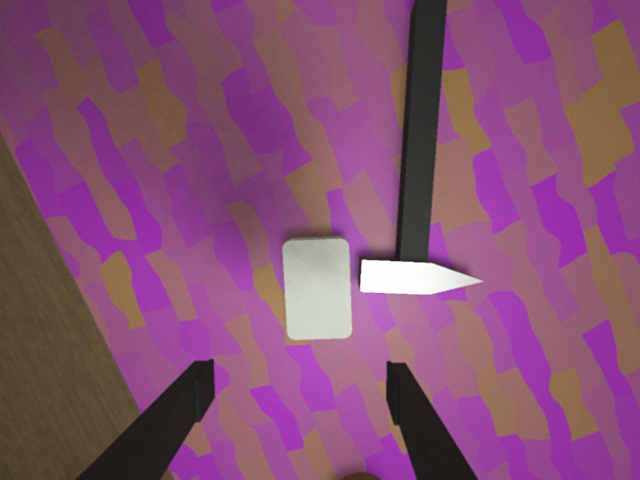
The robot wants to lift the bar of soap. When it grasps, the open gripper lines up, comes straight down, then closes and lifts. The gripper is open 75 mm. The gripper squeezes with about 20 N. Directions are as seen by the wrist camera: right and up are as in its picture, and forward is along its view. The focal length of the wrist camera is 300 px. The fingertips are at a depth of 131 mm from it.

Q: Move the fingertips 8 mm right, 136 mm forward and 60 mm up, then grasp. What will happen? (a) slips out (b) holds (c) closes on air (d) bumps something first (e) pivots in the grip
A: b

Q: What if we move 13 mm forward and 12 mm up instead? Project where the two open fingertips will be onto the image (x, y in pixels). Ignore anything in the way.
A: (224, 341) and (380, 342)

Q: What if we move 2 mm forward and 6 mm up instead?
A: (216, 363) and (385, 364)

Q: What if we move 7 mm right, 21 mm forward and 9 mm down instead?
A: (243, 377) and (391, 379)

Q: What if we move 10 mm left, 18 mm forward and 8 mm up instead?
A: (206, 346) and (357, 347)

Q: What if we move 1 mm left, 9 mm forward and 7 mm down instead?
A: (219, 382) and (379, 384)

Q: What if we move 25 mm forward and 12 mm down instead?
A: (231, 378) and (375, 379)

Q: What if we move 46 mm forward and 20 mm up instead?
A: (242, 309) and (368, 309)

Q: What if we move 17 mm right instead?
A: (252, 377) and (424, 379)
